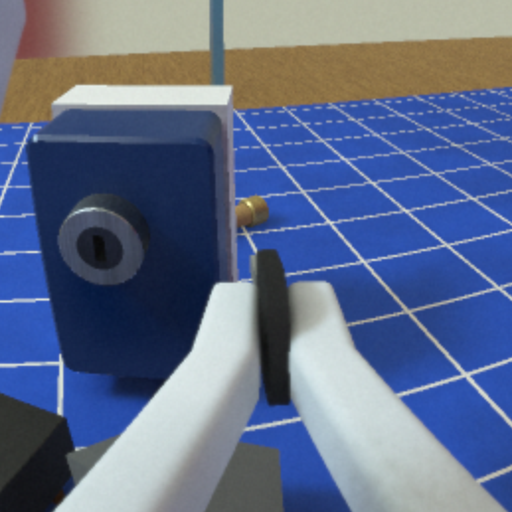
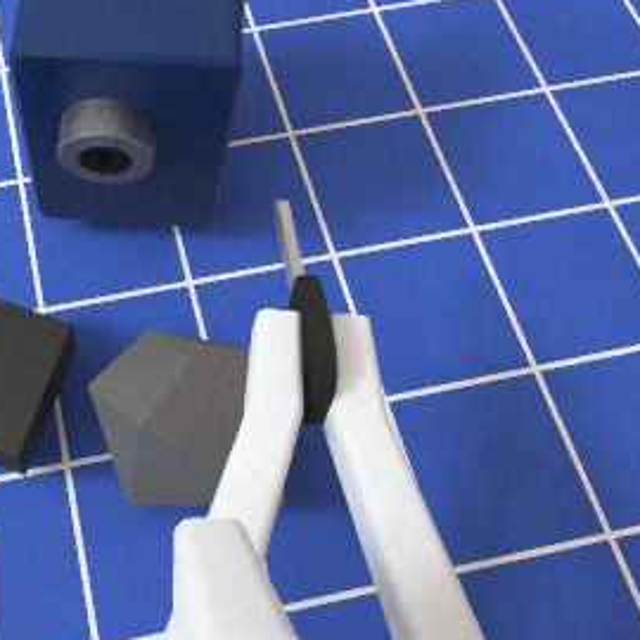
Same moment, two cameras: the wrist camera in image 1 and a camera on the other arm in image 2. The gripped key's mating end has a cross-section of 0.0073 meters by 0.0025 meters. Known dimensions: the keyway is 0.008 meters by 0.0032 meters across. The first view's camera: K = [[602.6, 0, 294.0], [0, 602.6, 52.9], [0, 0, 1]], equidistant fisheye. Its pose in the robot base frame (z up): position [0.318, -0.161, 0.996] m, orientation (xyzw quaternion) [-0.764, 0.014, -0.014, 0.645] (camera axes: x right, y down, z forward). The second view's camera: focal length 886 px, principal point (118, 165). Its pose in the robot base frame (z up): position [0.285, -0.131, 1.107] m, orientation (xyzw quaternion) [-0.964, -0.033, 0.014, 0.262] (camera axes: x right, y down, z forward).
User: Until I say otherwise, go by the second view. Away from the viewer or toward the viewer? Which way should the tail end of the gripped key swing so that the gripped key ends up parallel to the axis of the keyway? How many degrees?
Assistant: 13.4° away
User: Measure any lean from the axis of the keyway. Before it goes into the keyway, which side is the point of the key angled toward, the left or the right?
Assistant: It's angled toward the left.
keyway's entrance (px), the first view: (99, 248)
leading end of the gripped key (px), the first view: (255, 265)
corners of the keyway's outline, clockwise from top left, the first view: (92, 235), (103, 235), (106, 261), (95, 261)
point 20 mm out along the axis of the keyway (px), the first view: (79, 286)
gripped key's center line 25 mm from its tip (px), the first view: (264, 298)
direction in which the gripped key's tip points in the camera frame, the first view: [-0.14, 0.07, 0.99]
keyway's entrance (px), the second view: (105, 160)
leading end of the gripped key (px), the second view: (279, 202)
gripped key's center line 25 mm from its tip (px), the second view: (296, 287)
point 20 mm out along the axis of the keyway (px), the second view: (98, 233)
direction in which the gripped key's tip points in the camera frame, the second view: [-0.03, -0.72, 0.69]
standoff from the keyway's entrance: 9.6 mm
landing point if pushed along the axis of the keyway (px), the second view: (278, 167)
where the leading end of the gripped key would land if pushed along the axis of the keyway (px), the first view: (255, 247)
